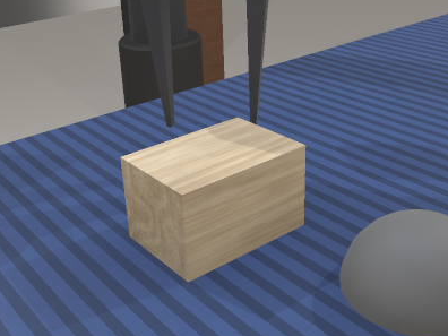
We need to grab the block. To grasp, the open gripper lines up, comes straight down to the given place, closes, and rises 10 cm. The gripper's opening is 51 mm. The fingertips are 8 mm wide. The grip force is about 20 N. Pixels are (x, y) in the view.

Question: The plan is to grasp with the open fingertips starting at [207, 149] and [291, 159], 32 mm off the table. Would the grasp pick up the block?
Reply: No
